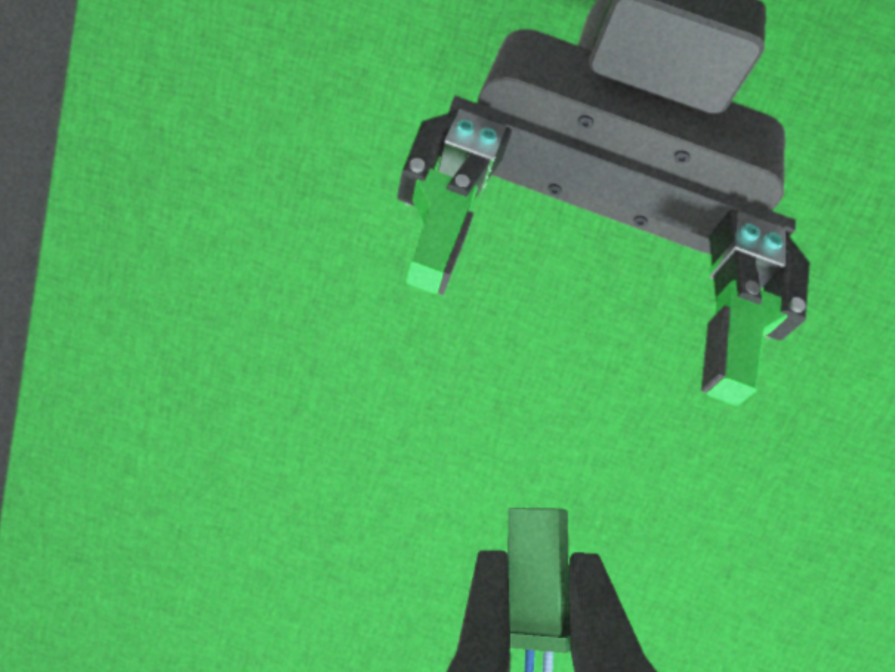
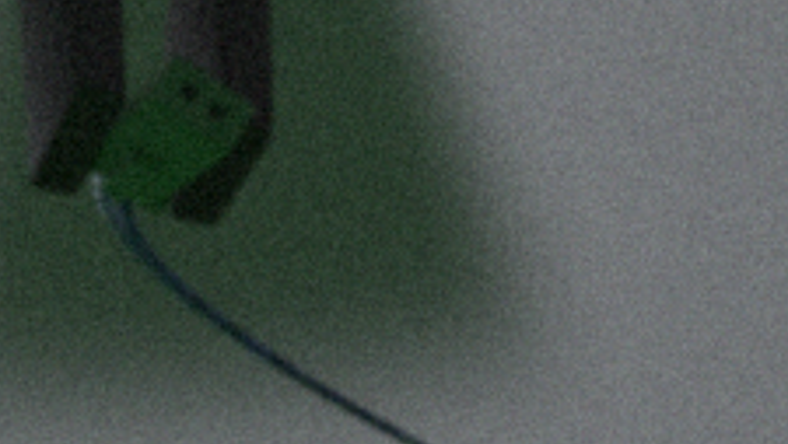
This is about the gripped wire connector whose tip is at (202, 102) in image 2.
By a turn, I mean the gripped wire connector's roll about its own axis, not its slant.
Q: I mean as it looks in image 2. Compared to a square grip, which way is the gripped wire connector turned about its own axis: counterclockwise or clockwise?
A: clockwise
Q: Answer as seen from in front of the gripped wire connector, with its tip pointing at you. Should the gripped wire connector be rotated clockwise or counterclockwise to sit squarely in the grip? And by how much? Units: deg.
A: counterclockwise, 22.8°
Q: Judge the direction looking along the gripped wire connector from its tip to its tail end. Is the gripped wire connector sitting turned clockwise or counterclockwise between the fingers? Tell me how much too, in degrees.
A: clockwise, 22.8°
